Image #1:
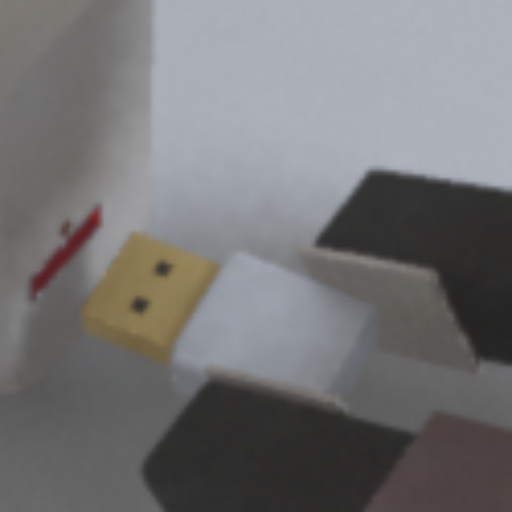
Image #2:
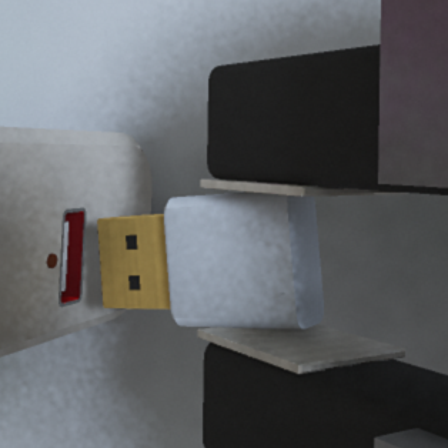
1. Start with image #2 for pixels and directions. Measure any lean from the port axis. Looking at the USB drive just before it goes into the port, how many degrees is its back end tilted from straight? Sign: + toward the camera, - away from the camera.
+9°
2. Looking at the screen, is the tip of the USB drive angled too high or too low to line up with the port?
Too low
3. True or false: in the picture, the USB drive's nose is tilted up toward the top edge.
False
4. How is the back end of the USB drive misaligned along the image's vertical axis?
Tilted up
